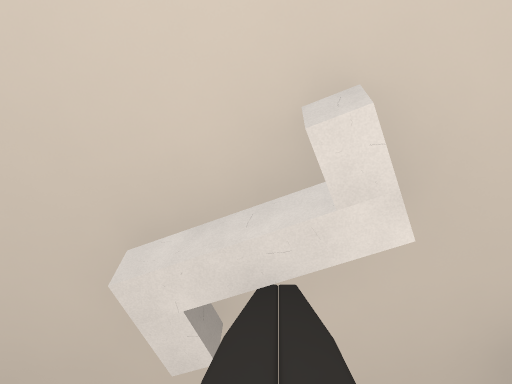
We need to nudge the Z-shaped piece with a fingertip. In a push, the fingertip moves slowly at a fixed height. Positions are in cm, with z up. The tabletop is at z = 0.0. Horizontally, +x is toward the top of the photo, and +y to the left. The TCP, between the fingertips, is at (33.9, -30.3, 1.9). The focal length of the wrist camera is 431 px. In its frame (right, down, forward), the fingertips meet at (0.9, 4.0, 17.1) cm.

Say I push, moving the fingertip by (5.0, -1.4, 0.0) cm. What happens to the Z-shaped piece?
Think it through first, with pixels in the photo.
The push goes from (278, 292) to (322, 178).
In the photo, it goes mostly up.
The center of mass is at (255, 246). Projected to the push's height, it's at (254, 256).
The push's line passes right of the center of mass.
Pushing up, right of the center of mass, turns it counterclockwise.
Answer: It slides, and turns counterclockwise by about 15° (seen from above).

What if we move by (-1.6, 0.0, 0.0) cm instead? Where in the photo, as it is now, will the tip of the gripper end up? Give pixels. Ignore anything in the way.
(277, 322)

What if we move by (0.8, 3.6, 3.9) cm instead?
(164, 350)
